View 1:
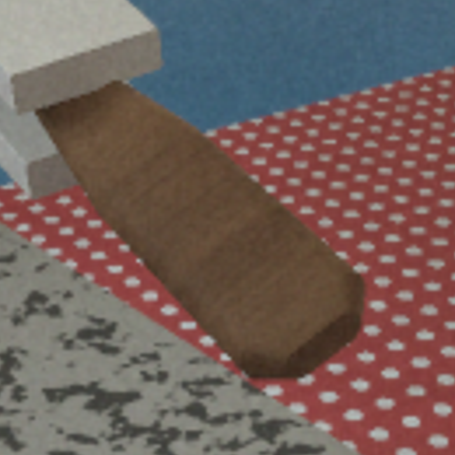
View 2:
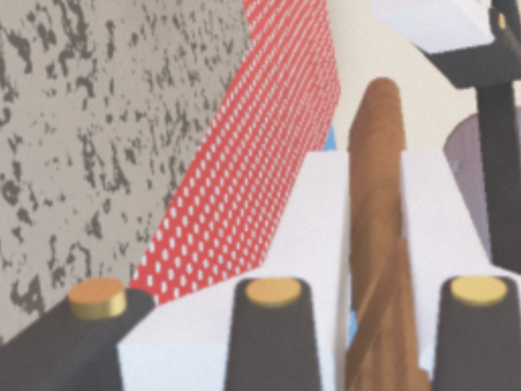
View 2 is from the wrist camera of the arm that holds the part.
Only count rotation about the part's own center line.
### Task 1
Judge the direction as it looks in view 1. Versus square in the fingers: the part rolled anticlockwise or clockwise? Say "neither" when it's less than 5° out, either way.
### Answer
Anticlockwise

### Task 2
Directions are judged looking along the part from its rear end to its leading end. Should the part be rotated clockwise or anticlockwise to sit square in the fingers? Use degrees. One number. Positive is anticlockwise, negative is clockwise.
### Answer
22

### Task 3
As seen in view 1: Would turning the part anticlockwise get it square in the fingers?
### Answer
No

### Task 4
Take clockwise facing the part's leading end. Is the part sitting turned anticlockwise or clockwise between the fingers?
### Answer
Anticlockwise
